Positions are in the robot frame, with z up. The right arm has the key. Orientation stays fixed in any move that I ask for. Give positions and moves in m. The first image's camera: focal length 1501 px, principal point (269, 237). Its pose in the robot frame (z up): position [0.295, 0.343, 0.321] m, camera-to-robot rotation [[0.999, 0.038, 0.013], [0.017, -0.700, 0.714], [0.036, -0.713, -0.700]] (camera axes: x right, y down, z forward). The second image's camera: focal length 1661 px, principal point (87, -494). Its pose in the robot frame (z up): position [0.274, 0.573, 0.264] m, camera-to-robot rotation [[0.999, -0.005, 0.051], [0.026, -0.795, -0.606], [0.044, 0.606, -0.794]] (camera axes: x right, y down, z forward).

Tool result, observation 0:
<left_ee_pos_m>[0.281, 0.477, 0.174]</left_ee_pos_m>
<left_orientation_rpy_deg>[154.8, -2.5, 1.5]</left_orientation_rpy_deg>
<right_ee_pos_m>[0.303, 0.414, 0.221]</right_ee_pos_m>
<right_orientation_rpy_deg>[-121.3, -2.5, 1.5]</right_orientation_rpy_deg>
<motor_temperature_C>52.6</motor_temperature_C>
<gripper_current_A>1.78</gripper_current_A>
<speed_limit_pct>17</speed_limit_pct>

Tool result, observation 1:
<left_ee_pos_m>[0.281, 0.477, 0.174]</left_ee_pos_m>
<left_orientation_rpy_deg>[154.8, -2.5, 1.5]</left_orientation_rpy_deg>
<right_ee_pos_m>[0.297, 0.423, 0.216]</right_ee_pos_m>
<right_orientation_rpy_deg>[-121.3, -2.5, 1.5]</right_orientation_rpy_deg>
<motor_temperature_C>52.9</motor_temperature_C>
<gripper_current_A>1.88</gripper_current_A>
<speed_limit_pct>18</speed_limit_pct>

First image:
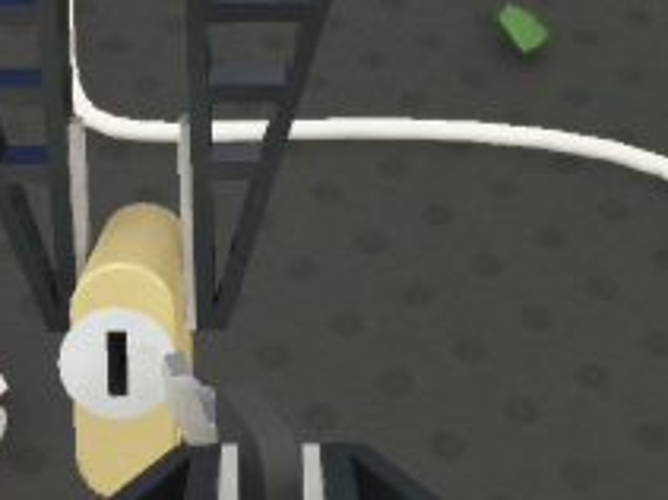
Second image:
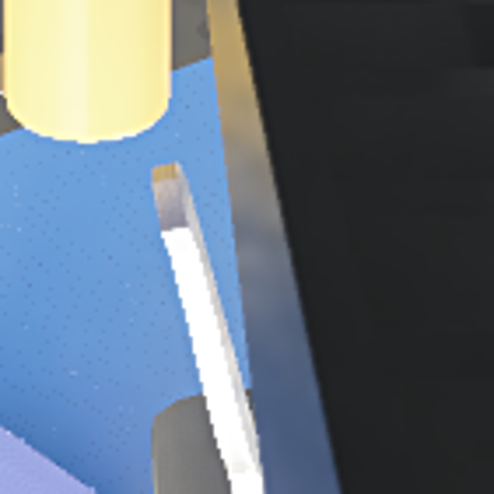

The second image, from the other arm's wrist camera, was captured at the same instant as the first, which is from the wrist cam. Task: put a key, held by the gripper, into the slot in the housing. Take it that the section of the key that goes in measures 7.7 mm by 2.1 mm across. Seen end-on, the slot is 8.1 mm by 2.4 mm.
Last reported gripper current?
1.88 A
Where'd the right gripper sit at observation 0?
[0.303, 0.414, 0.221]
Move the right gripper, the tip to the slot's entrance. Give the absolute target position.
[0.290, 0.429, 0.211]
